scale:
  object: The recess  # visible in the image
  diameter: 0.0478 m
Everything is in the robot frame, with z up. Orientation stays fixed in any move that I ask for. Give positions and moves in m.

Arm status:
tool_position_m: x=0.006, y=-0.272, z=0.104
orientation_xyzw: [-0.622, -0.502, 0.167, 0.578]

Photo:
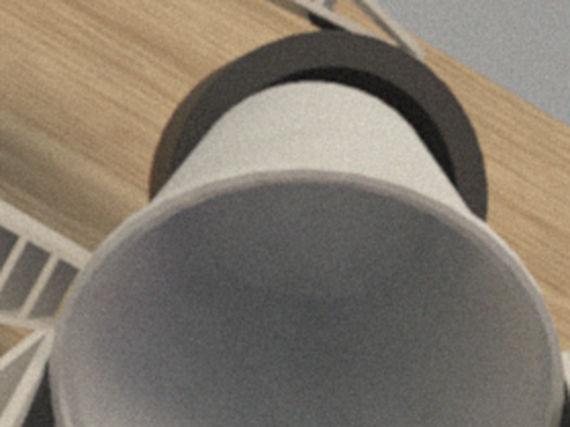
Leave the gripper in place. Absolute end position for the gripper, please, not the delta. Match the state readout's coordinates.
x=0.006, y=-0.272, z=0.104
